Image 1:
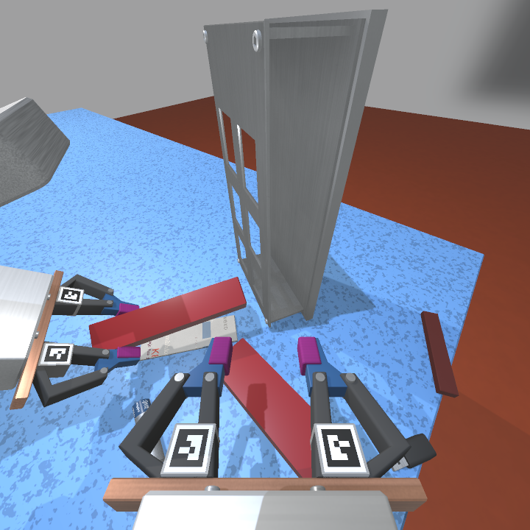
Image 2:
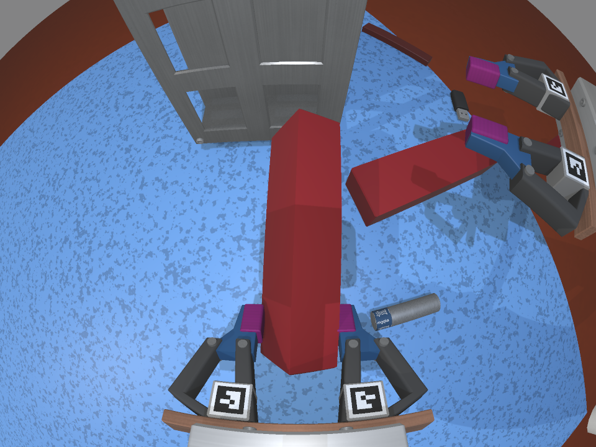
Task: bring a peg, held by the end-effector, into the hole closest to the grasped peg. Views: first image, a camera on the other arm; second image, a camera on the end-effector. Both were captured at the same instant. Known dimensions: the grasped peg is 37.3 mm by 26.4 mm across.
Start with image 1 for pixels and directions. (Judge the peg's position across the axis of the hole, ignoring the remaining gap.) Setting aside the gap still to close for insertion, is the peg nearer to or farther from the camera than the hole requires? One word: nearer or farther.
nearer

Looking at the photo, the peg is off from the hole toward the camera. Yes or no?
Yes

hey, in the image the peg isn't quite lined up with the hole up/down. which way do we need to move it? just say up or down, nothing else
up

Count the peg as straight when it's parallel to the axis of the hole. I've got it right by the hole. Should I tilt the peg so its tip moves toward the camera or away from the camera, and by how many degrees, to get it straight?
Tip away from the camera, 4.2°

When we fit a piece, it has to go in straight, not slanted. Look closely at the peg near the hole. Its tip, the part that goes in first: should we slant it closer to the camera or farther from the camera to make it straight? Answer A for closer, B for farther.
B

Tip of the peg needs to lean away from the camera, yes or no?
Yes
